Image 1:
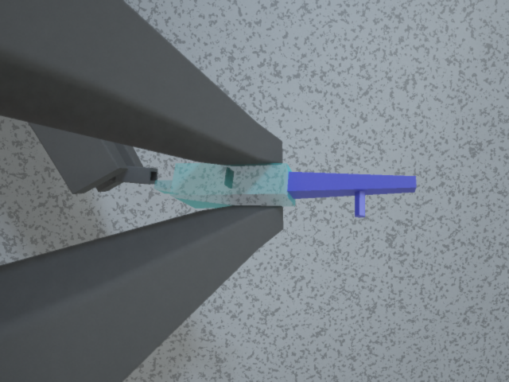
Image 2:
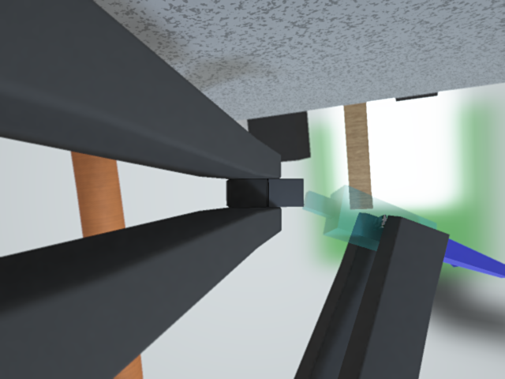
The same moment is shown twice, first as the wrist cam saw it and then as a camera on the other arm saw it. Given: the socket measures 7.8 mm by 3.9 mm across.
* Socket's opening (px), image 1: (153,176)
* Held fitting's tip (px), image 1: (159,187)
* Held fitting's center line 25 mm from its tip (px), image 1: (213,186)
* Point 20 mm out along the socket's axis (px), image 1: (200,180)
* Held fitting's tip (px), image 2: (305,199)
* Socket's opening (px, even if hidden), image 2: (300,192)
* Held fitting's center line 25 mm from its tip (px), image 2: (361,219)
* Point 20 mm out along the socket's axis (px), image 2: (347,191)
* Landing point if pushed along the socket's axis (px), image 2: (296,199)
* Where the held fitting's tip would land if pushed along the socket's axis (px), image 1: (150,186)

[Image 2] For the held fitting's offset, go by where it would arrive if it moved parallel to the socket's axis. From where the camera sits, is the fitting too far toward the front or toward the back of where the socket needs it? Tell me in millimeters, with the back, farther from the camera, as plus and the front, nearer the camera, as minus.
+4.3 mm

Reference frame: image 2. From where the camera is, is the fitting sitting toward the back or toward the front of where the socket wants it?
back

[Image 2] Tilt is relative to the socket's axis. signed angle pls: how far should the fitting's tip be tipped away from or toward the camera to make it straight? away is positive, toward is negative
-6°

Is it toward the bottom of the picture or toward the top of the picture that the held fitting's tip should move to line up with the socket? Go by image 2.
Up

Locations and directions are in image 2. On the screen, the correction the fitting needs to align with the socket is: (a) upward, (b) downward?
(a) upward

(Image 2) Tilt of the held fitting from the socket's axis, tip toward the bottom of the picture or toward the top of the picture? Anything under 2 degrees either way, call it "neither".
Up

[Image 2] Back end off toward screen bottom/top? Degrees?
Toward screen bottom, 20°

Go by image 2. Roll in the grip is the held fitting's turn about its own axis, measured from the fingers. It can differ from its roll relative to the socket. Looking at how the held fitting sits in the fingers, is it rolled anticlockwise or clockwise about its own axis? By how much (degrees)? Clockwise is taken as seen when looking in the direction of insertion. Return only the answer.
19 degrees clockwise

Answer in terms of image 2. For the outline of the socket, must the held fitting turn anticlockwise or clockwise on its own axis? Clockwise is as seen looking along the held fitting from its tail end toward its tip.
Anticlockwise
